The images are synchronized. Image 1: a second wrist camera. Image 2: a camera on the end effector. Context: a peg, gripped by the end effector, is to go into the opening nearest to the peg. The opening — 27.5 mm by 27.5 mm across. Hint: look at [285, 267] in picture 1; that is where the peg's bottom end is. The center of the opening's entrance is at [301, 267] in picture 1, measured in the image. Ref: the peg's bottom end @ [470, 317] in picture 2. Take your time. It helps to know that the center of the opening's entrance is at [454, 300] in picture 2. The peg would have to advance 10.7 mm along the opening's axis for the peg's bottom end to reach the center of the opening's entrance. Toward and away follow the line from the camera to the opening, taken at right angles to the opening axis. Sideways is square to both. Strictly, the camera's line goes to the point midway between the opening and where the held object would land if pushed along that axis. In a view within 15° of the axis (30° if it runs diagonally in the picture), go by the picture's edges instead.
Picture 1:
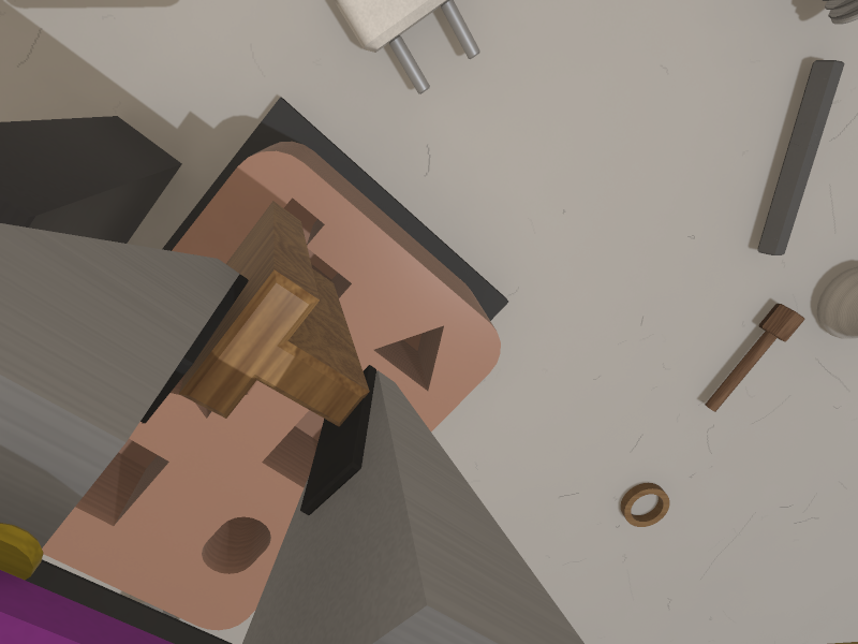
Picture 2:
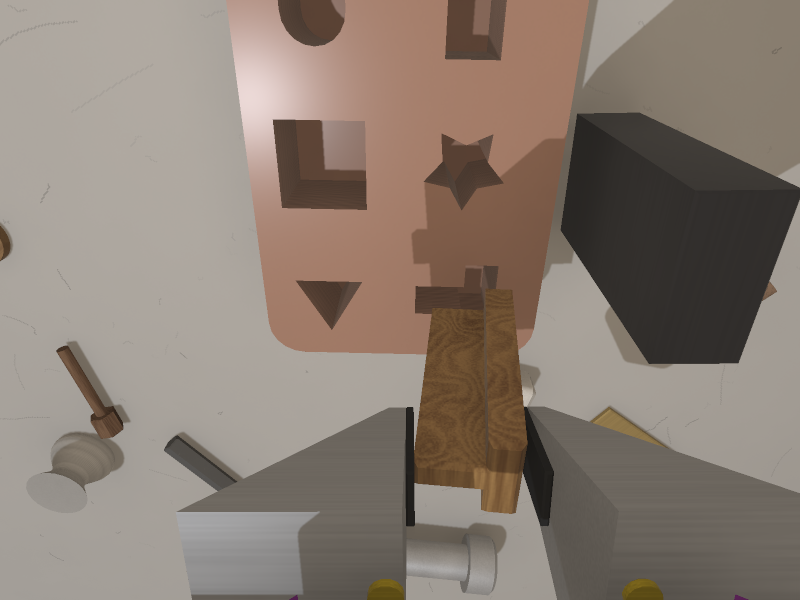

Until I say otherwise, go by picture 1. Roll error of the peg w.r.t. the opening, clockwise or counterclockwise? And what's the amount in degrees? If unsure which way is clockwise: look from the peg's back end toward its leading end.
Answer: 2° counterclockwise

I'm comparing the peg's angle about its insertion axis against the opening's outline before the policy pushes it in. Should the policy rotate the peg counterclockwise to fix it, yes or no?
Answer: No.

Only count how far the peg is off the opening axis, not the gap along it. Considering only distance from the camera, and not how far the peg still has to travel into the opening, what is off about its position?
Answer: It is too close to the camera

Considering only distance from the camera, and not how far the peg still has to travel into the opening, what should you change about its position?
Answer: Move it farther from the camera
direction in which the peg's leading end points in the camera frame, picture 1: [-0.26, -0.37, 0.89]
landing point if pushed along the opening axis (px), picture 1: [289, 257]
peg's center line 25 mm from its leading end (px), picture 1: [287, 298]
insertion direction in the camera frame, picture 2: [0.01, -0.50, 0.87]
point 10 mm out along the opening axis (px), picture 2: [456, 315]

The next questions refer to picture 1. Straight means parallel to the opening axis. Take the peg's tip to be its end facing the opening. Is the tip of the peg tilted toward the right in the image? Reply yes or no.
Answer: no

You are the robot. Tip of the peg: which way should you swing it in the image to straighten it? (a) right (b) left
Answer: a
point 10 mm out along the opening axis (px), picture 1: [298, 277]
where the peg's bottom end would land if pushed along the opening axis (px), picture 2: [467, 301]

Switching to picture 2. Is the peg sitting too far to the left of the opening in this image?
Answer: No
